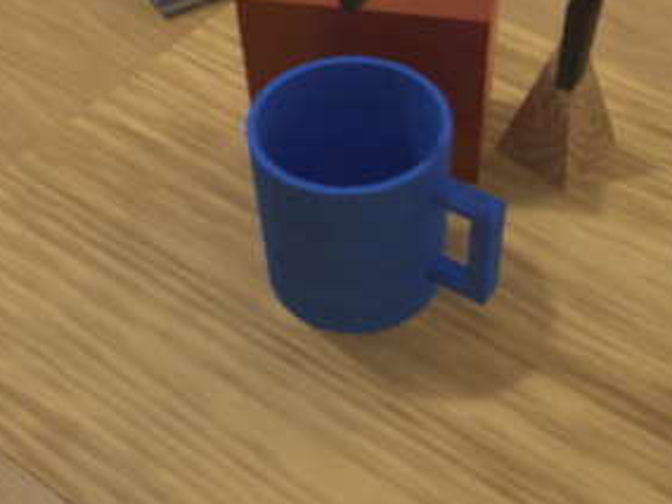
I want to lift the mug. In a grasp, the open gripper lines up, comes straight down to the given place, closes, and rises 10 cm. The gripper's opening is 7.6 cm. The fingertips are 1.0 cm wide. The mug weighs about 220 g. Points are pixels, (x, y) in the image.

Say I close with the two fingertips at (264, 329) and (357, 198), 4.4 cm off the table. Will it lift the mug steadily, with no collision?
Yes
